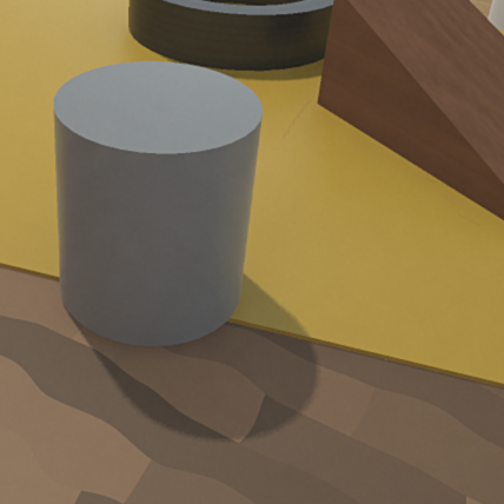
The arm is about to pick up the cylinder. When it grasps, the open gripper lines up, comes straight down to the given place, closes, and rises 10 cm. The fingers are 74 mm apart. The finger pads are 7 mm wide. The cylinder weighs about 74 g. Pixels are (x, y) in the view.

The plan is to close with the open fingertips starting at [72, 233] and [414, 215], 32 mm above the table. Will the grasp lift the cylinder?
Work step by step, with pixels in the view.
Way in: clear.
The fingers overlap it by 19 mm from their tips.
They only catch its edge, so the first finger pushes it aside.
Answer: No.
